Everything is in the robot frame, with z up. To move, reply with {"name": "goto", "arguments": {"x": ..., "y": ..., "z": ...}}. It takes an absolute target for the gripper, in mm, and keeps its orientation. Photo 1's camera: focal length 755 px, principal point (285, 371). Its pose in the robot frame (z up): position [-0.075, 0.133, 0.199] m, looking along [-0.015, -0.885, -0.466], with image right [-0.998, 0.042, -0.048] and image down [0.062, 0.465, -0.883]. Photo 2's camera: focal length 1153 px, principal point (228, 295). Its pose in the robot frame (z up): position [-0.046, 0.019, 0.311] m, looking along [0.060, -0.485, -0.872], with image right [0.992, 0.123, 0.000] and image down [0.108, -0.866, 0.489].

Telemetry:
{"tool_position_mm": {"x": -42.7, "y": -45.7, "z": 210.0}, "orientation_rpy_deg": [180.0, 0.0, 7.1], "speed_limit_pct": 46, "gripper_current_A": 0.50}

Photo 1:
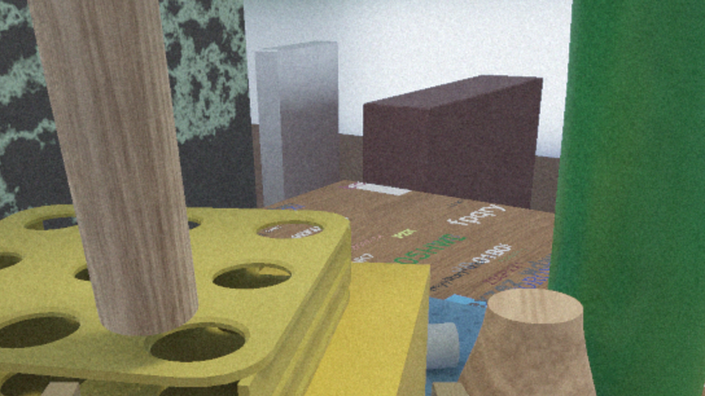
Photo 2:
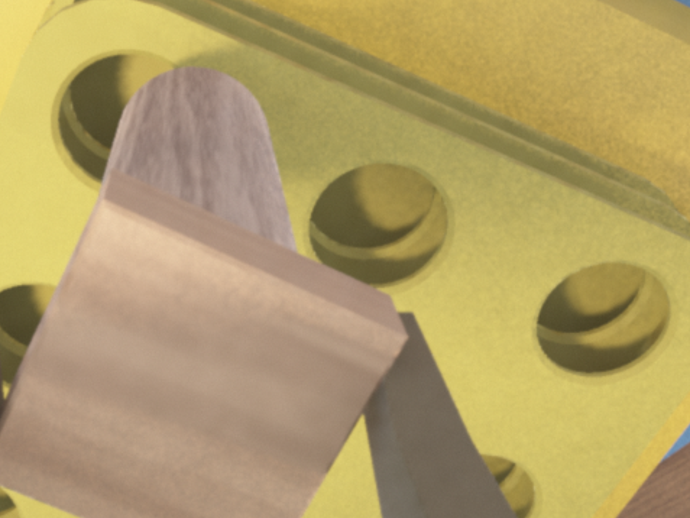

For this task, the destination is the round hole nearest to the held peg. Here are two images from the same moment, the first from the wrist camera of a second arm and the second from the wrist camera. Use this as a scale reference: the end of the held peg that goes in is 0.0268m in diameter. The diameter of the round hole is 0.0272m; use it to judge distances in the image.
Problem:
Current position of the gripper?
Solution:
{"x": -42.7, "y": -45.7, "z": 210.0}
